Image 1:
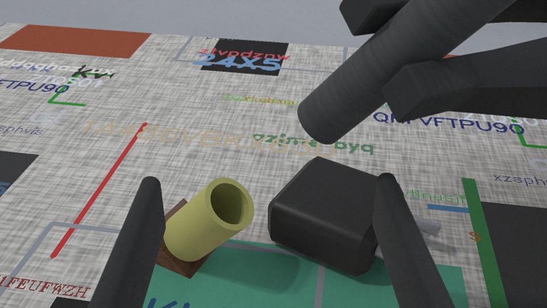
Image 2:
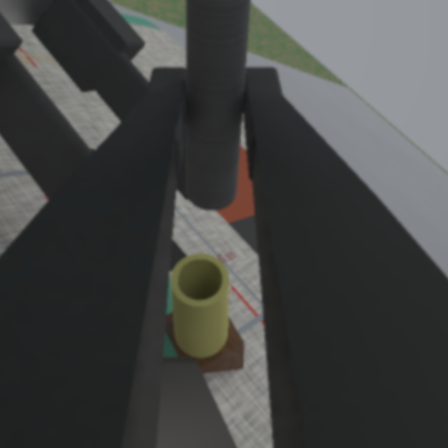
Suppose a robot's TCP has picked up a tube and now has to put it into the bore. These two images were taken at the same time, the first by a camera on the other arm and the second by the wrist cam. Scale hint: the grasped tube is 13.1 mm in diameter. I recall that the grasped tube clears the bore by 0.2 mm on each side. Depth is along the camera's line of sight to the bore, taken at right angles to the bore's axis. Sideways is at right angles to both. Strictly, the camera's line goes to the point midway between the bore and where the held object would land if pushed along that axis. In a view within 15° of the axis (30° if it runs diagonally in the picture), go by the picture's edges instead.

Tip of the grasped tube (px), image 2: (211, 189)
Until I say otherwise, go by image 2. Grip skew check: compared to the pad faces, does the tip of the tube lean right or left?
Left
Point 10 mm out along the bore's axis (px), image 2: (199, 258)
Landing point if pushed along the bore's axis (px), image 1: (231, 191)
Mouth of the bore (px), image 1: (230, 203)
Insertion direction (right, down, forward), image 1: [-0.57, 0.46, 0.68]
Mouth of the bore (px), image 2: (200, 279)
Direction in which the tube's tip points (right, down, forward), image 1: [-0.56, 0.49, 0.67]
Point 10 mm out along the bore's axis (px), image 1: (247, 189)
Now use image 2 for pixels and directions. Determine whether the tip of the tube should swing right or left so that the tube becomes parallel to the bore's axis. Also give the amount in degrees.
Right, 2°
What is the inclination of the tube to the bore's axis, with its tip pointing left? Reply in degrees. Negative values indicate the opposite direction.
2
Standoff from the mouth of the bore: 42.4 mm
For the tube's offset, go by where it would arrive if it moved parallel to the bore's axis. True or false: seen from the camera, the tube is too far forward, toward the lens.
True
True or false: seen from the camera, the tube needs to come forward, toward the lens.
False
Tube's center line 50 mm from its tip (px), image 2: (217, 31)
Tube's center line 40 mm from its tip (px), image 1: (444, 14)
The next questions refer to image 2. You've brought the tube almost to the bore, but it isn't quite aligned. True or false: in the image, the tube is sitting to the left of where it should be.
False
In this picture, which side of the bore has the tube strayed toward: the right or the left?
It has strayed toward the right.
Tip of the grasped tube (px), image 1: (318, 121)
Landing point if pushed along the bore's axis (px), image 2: (211, 285)
